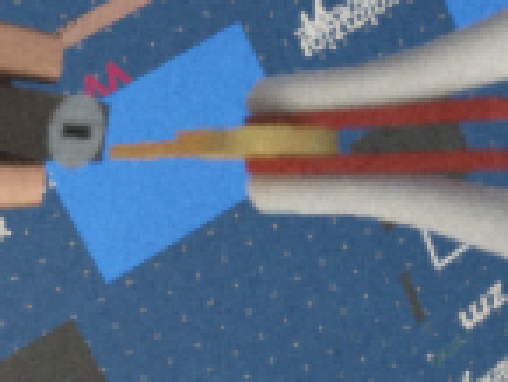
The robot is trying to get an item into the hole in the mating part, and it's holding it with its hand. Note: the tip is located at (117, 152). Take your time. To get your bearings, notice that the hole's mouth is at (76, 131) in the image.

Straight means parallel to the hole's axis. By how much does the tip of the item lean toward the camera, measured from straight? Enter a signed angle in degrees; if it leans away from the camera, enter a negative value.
-20°
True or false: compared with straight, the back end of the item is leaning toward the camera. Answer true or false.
true
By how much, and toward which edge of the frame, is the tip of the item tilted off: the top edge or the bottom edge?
9° toward the bottom edge
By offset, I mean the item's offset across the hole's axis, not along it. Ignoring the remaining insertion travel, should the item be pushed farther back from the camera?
No.
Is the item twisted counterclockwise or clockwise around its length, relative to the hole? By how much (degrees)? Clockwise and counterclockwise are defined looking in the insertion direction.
Hard to tell from this view: somewhere between 7° clockwise and 23° counterclockwise. A closer look or another angle would help.
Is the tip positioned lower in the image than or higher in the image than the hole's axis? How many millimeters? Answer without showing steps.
lower, 2 mm
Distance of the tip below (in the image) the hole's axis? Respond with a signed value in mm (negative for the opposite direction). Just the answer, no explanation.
2
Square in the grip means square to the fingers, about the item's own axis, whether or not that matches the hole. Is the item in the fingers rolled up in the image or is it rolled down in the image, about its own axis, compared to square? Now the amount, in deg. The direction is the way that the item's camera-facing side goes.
Can't tell exactly from this view: somewhere between 6° up and 24° down. I'd look again from closer, or from another side.
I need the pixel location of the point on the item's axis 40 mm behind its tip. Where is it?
(284, 142)
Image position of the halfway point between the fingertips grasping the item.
(255, 145)
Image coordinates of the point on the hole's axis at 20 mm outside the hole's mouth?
(172, 154)
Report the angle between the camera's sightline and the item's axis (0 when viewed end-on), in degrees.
30°
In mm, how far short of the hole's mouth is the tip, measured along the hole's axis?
8 mm
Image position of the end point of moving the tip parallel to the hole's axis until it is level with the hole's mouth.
(81, 143)
